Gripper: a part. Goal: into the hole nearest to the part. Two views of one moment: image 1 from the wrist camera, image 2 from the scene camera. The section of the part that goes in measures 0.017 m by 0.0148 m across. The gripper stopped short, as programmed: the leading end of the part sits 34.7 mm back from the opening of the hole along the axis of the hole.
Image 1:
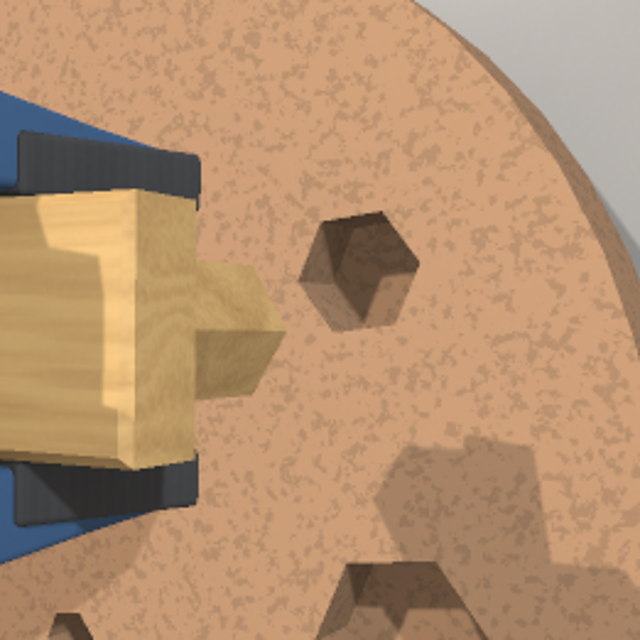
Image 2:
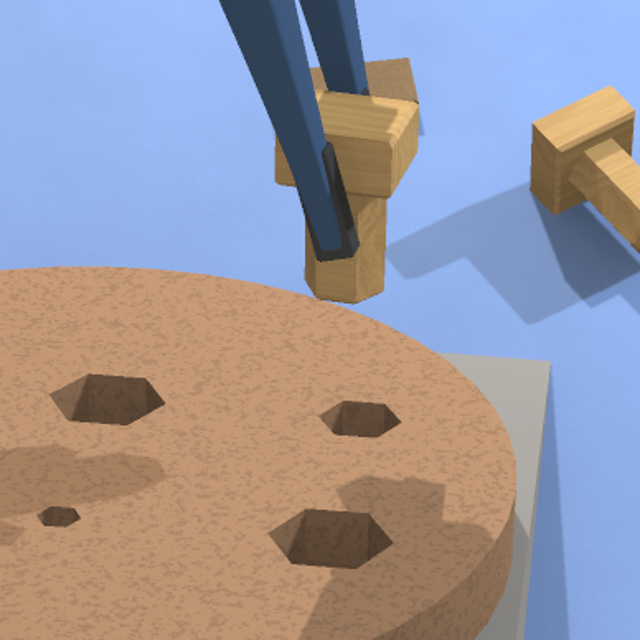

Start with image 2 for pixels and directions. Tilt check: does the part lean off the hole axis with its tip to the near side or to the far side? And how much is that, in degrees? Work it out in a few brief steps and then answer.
If it were straight, the part would be seen about 64° from end-on
It's seen about 64° from end-on
Its back end leans 64 - 64 = 0°
Final answer: 0°
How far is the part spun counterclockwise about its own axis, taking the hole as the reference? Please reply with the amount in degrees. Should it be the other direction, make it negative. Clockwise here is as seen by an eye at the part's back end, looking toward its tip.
-7
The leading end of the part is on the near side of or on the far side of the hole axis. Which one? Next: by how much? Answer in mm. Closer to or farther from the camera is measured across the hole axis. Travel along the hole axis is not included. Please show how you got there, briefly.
Image 2: tip at x=344, y=288, hole at x=360, y=419
Image 1: tip at x=223, y=330, hole at x=357, y=272
Let g be the gap along the axis, d the offset away from image 2's camera, and s the offset to the right in image 2
s ≈ -4.1 mm
In image 2 it looks 27.0 mm out along the axis: 0.88 g + 0.48 d = 27.0
In image 1 it looks 8.4 mm across the axis (down is positive): -0.94 d - 0.35 s = 8.4
Solving: g = 34.7 mm, d = -7.4 mm
Final answer: near side, 7.4 mm
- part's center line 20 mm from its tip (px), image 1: x=130, y=329
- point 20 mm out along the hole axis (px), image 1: x=295, y=265
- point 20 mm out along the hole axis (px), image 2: x=362, y=336
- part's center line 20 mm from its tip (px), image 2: x=346, y=200
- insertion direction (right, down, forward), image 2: [-0.06, 0.87, 0.50]
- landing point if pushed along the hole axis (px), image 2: x=340, y=435
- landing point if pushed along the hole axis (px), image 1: x=341, y=331
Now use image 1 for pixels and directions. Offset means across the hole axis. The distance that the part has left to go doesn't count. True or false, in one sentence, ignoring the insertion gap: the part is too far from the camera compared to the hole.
True, it is too far from the camera.
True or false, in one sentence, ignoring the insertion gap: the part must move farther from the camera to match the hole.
False, it must not move farther from the camera.
